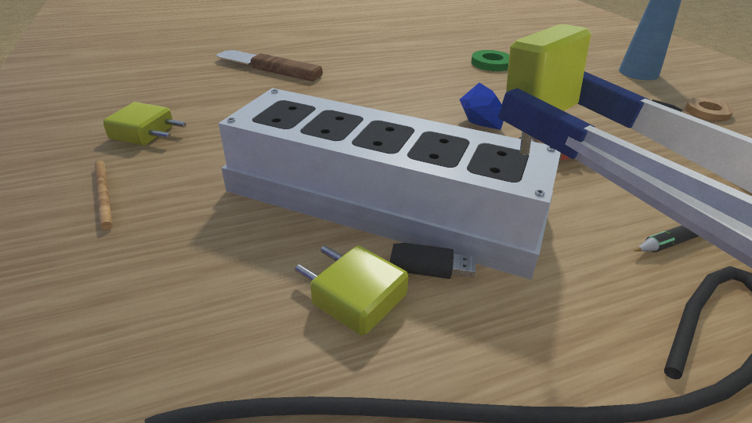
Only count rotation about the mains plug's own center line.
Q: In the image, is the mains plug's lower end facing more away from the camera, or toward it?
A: Away
